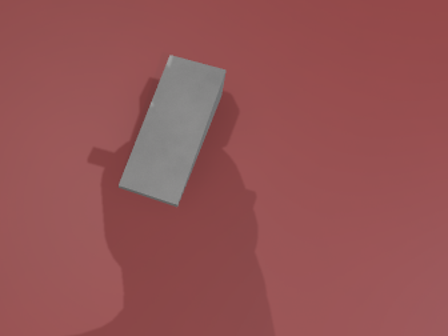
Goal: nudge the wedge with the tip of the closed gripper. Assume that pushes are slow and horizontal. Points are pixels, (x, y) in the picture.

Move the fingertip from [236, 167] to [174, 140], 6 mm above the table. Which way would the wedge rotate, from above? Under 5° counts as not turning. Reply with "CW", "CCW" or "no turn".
CW
